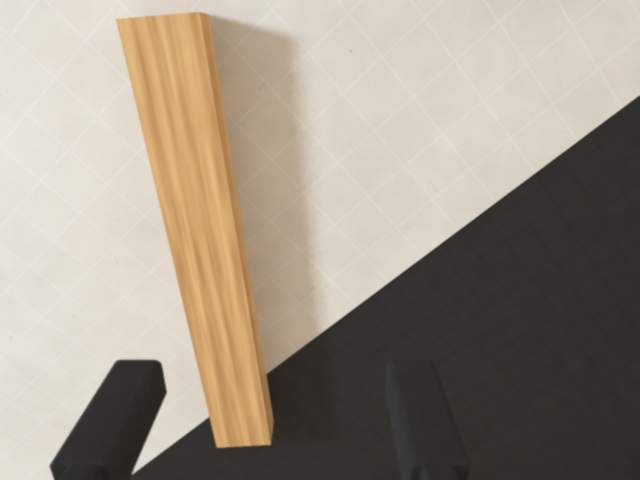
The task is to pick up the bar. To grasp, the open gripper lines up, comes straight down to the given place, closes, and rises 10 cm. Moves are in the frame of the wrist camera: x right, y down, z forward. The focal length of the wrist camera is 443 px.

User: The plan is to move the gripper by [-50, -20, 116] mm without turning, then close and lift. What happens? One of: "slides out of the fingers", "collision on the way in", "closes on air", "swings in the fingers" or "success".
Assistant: collision on the way in

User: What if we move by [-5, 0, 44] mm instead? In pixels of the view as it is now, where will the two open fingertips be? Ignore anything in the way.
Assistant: [195, 335] and [349, 335]

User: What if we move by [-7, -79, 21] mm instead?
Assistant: [167, 71] and [351, 71]

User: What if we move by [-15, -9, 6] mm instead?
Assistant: [110, 332] and [319, 331]

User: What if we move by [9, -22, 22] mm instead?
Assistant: [225, 273] and [407, 273]

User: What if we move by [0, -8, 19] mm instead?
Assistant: [189, 326] and [375, 326]

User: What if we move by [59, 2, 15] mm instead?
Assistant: [406, 365] and [597, 365]

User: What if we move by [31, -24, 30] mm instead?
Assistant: [302, 266] and [473, 266]

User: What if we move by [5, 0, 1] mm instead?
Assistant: [189, 375] and [407, 375]
